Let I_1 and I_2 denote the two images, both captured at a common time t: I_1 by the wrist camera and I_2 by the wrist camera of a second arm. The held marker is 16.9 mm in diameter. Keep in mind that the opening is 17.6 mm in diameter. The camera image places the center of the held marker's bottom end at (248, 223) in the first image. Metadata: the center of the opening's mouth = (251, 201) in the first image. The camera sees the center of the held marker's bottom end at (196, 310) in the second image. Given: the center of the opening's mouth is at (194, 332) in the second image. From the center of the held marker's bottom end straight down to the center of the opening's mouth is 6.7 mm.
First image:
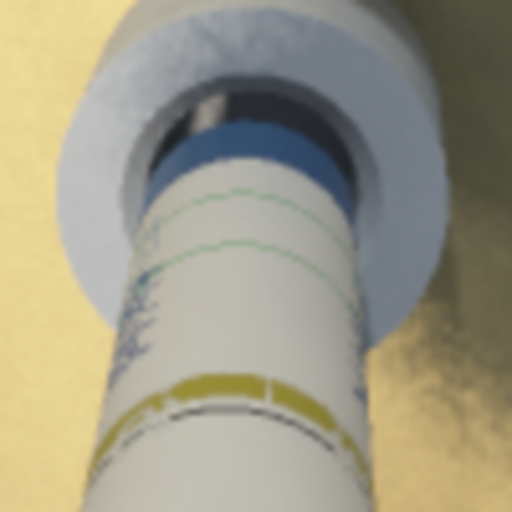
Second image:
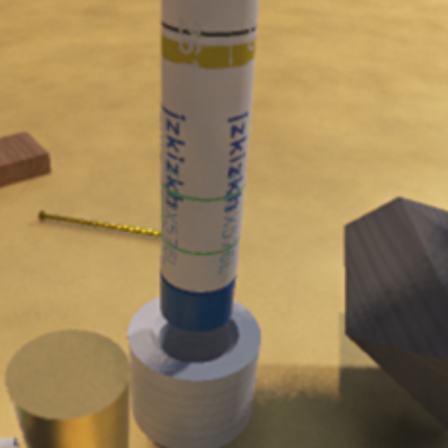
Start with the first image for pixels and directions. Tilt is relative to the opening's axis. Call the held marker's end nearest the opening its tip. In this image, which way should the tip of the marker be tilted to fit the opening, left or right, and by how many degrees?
Right, 1.5 degrees

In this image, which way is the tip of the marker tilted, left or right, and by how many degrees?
Left, 1.5 degrees

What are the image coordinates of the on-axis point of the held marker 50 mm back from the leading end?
(233, 445)

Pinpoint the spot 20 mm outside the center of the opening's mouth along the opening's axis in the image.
(240, 273)

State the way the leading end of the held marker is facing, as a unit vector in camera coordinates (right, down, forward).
[-0.02, -0.34, 0.94]

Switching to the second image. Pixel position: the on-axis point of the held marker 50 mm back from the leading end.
(206, 107)

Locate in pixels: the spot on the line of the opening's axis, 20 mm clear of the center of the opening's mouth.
(197, 263)

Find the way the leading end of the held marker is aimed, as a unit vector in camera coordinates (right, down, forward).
[0.01, 0.78, 0.62]

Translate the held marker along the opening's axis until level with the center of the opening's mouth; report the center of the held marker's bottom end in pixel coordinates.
(195, 332)

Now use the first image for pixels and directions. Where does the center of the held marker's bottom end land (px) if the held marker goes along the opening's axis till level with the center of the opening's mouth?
(251, 200)

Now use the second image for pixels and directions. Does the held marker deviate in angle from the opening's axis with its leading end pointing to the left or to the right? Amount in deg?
Left, 0.7 degrees
